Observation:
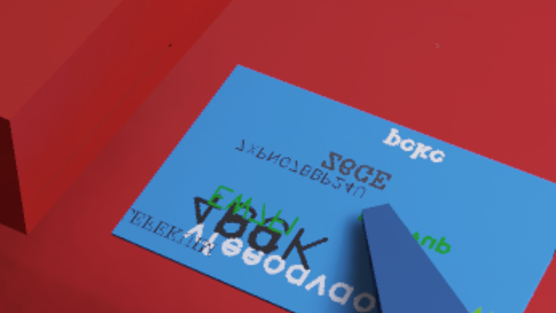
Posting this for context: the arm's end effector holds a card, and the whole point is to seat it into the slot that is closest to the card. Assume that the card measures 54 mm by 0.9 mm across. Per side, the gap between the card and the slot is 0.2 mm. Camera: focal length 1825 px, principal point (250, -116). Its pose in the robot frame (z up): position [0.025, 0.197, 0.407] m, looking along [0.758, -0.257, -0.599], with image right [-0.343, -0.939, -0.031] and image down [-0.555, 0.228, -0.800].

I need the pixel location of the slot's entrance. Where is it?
(108, 115)
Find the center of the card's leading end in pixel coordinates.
(176, 146)
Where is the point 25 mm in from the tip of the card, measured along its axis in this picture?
(274, 185)
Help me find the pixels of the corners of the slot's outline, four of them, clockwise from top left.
(168, 45), (168, 49), (43, 191), (42, 187)
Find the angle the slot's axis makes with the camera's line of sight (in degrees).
64
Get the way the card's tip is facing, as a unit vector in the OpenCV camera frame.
[-0.87, -0.28, 0.41]
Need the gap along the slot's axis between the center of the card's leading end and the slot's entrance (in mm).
19
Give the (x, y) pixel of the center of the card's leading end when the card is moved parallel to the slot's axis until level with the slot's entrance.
(105, 118)
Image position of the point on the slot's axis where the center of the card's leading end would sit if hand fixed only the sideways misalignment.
(180, 143)
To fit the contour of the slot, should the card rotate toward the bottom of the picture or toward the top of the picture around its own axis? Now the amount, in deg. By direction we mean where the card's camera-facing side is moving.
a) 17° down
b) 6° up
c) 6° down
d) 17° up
b
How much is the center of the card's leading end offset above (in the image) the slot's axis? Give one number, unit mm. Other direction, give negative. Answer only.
-1
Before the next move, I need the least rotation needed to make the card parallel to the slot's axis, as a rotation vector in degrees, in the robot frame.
[0, 0, 0]
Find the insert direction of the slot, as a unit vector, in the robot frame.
[0.76, 0.65, 0.00]
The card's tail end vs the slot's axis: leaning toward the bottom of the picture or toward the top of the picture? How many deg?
0°
